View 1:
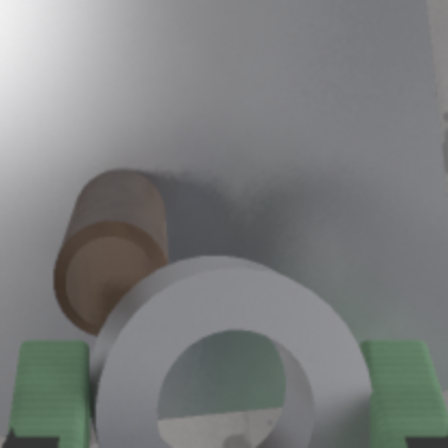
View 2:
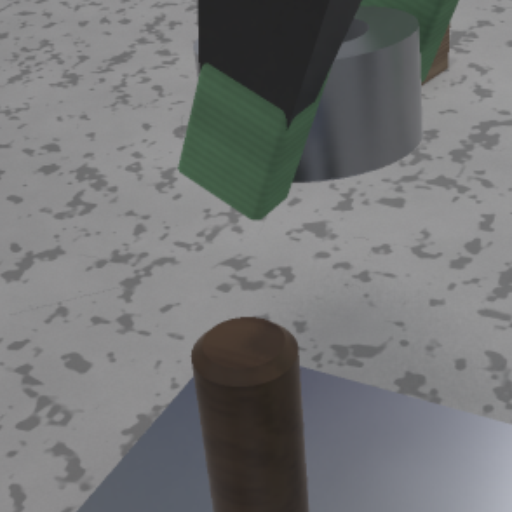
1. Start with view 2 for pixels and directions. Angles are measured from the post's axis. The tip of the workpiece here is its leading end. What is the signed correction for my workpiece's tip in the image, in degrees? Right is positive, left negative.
-2°

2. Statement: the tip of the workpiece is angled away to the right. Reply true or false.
true

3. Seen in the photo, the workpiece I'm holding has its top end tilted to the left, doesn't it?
Yes

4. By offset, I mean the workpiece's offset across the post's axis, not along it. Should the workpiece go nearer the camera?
Yes

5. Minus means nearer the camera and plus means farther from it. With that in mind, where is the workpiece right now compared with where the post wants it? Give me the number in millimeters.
+7.5 mm

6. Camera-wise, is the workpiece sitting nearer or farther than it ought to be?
farther

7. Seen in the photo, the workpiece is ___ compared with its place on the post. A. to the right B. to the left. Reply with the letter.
A

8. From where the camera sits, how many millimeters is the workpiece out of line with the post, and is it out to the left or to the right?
12.9 mm, to the right

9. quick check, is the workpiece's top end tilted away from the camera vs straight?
yes
